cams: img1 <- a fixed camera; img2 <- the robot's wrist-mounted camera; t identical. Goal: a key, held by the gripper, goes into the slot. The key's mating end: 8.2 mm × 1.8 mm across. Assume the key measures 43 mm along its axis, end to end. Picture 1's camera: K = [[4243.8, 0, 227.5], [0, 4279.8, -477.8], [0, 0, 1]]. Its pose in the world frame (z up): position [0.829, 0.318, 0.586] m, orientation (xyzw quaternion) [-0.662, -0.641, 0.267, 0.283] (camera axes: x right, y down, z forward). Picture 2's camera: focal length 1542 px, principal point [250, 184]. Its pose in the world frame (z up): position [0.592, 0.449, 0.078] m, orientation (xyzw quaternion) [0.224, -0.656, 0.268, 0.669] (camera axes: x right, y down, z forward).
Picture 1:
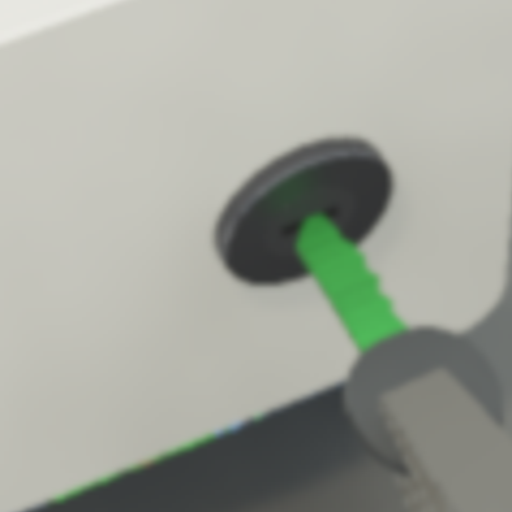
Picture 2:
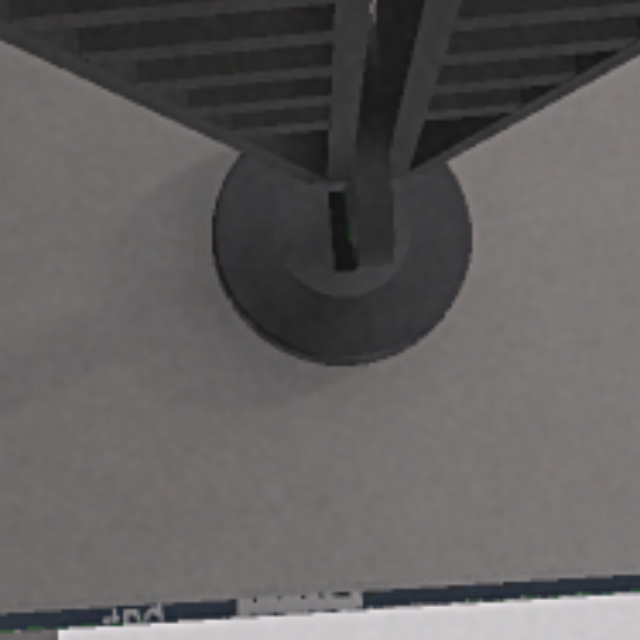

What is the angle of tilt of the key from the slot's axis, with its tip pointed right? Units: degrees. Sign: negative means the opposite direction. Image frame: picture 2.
3
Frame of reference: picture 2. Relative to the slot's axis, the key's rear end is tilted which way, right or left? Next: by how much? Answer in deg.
Left, 3°
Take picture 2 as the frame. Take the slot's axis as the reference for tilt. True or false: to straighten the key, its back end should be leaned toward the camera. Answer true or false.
false
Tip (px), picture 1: [312, 220]
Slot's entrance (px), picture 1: [310, 221]
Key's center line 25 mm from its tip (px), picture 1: [398, 359]
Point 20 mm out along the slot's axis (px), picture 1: [374, 328]
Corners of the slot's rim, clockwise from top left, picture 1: [282, 227], [338, 205], [337, 215], [282, 237]
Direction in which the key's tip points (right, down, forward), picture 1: [-0.46, -0.67, 0.58]
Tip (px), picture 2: [356, 228]
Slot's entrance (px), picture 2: [342, 231]
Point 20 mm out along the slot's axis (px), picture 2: [359, 173]
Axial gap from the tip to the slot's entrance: 0.0009 m
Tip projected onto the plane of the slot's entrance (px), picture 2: [355, 230]
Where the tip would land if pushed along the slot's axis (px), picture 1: [310, 215]
